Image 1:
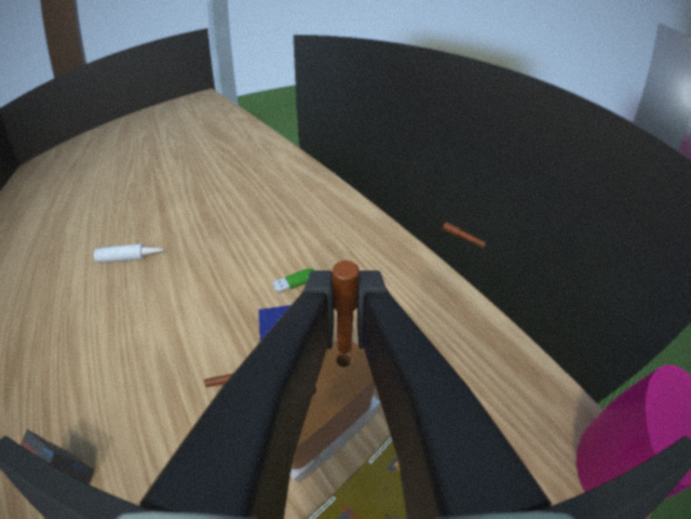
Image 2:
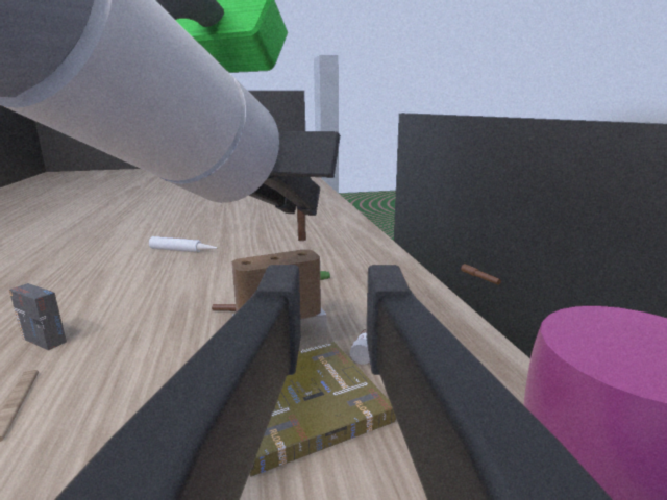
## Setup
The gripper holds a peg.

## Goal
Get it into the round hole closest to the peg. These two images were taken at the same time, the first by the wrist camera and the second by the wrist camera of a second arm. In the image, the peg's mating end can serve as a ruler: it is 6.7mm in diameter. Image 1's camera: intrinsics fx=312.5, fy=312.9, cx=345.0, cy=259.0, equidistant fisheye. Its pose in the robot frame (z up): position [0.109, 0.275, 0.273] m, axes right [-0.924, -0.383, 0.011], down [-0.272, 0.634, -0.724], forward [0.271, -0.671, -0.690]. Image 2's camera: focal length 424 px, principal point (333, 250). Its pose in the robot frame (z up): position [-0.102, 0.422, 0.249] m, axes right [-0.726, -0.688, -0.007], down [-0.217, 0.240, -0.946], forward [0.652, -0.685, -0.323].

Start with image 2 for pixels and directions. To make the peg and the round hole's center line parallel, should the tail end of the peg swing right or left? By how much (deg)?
0°
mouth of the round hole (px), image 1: (343, 359)
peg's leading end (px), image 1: (344, 347)
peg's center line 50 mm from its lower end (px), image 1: (345, 270)
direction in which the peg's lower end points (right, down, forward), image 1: [-0.01, 0.72, 0.69]
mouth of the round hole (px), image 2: (302, 254)
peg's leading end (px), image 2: (302, 239)
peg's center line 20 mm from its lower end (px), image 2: (301, 215)
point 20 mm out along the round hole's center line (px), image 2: (301, 229)
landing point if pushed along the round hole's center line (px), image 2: (302, 254)
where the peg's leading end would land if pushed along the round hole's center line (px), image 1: (344, 359)
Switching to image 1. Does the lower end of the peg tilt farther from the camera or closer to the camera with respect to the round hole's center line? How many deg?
0°
